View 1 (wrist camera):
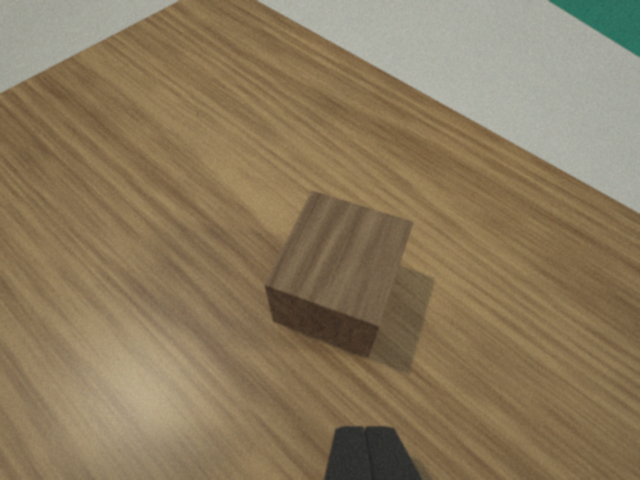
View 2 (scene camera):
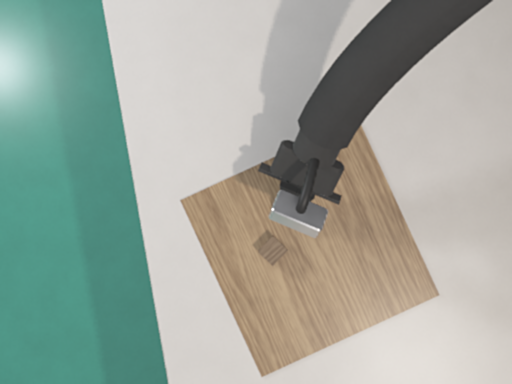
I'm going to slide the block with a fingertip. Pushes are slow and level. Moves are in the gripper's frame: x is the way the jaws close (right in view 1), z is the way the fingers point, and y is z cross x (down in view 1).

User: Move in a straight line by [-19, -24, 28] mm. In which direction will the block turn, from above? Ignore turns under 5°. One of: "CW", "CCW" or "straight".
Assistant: CW

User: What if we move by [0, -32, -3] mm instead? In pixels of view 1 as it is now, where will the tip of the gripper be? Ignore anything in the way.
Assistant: [371, 303]
